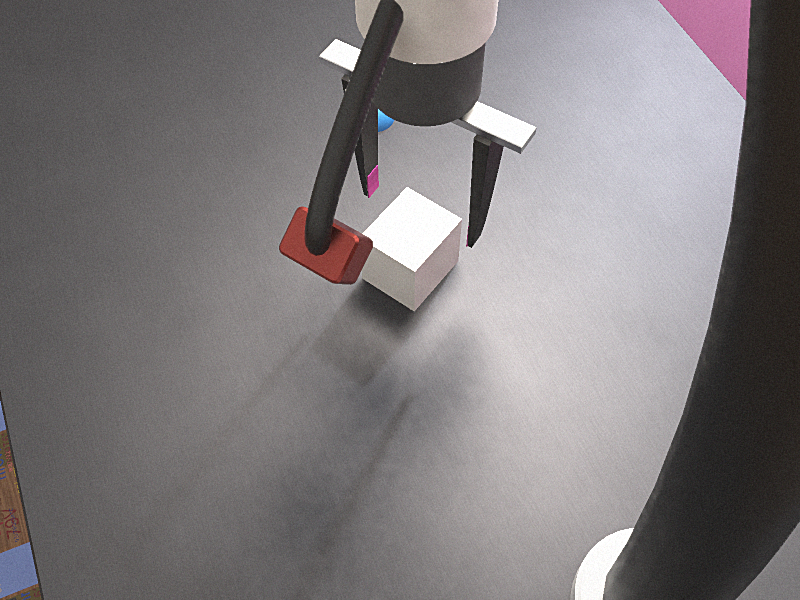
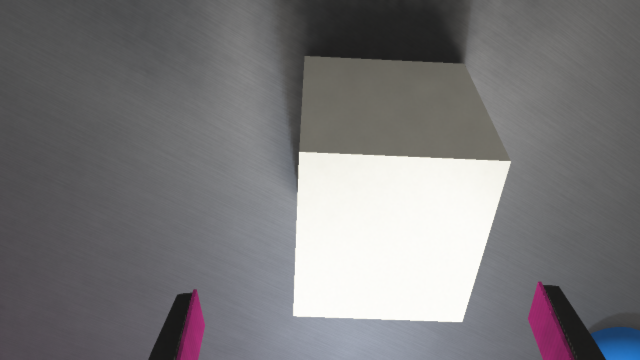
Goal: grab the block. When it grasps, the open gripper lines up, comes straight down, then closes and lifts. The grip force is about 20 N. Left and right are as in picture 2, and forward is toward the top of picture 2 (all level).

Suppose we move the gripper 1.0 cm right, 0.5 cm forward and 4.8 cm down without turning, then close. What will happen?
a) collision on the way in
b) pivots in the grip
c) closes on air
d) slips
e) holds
e
